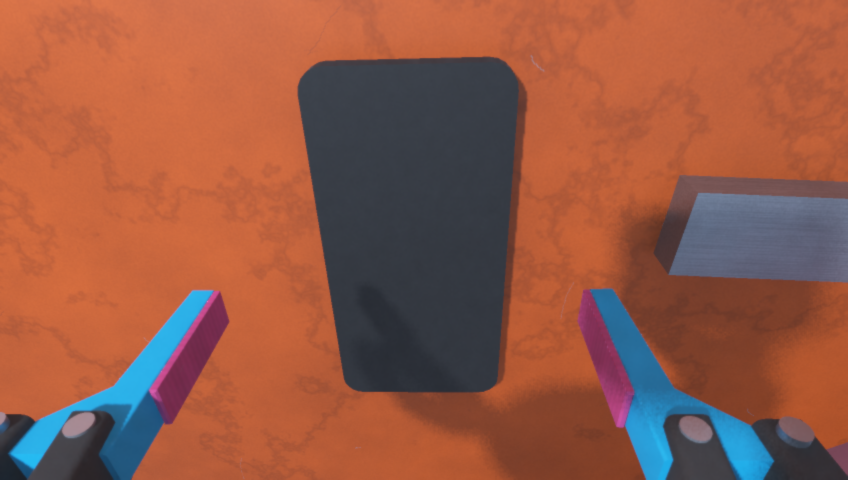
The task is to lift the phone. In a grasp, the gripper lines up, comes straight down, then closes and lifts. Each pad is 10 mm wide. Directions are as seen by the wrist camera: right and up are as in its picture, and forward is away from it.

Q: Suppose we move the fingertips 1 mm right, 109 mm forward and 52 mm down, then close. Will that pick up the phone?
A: No.

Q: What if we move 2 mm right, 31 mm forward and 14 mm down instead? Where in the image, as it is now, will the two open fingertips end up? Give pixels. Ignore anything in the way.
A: (276, 338) and (553, 338)

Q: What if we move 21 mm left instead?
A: (140, 306) and (491, 305)

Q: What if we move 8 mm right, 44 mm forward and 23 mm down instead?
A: (304, 358) and (561, 359)

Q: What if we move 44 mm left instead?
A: (40, 306) and (389, 305)

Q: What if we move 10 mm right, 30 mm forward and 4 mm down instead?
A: (299, 307) and (580, 306)

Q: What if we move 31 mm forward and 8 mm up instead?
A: (267, 264) and (546, 262)

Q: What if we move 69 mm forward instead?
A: (299, 281) and (520, 280)

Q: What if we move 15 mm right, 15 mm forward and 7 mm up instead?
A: (302, 273) and (617, 271)
